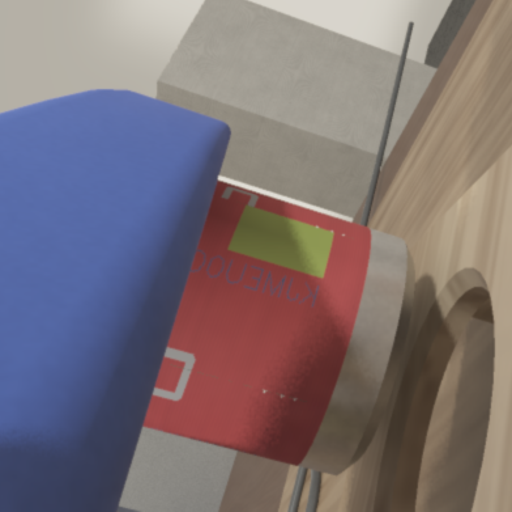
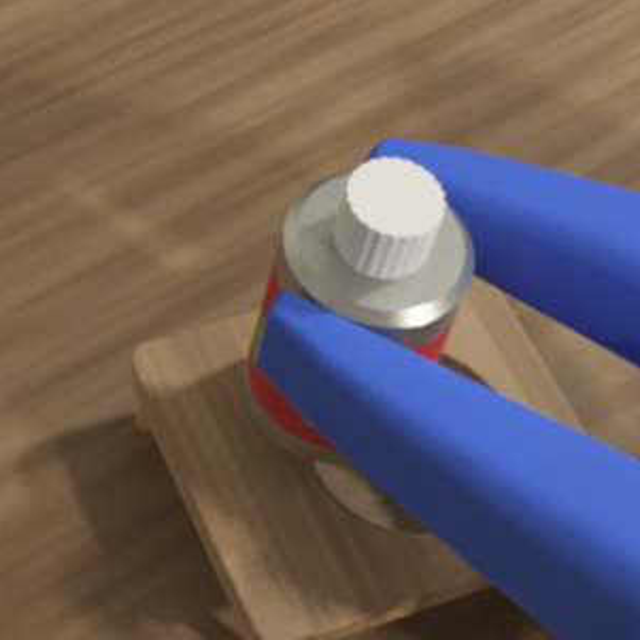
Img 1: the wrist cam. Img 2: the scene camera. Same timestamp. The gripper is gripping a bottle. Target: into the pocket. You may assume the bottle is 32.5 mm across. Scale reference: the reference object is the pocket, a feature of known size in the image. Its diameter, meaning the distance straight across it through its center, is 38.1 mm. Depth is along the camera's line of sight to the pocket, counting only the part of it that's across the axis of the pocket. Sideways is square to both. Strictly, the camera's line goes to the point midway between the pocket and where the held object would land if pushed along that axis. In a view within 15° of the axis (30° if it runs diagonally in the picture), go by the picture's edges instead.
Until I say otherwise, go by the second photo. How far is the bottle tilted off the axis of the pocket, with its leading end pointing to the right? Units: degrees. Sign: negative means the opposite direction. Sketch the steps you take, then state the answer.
Leading end at [327, 393]
50 mm back along its center line: [381, 238]
If it were straight, that would be at [381, 238]
The difference has a component of 0.0 px to the right
At about 6.04 px/mm, that's 0.0 / 6.04 = 0.0 mm
Its back end leans asin(0.0 / 50) = 0° that way
Answer: 0
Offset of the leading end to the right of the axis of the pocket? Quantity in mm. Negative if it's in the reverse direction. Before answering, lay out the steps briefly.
Leading end at [327, 393], pocket at [409, 437]
Gap along the axis ≈ 5.5 mm
Pushed straight in, it lands at [322, 408]
Its miss has a component of 91.7 px to the left
Scale that way ≈ 5.39 px/mm
Offset = 91.7 / 5.39 = 17.0 mm
Answer: -17.0
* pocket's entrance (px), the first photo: [426, 437]
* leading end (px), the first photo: [380, 352]
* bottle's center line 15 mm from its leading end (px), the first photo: [282, 323]
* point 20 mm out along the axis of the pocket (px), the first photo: [271, 395]
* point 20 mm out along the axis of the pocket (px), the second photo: [433, 381]
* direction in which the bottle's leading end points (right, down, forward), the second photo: [-0.08, 0.62, 0.78]
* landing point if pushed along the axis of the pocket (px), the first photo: [415, 362]
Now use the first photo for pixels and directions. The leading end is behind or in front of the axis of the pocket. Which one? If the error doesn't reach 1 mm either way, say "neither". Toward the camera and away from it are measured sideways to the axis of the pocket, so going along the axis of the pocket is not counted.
behind
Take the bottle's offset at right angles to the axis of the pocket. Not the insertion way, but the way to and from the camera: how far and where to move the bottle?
14.8 mm closer to the camera
